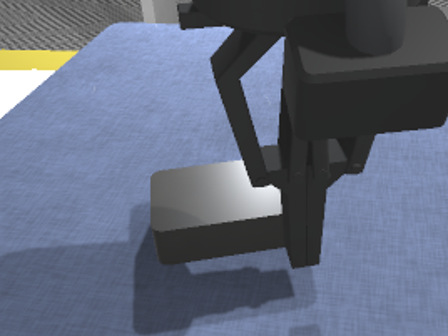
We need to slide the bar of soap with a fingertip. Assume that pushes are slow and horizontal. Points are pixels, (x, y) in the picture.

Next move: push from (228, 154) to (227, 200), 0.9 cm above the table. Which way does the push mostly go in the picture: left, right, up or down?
down

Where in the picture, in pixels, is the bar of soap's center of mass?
(227, 206)

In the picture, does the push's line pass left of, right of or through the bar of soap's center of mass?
Through it

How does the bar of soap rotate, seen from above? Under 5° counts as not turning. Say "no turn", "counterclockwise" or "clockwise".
no turn
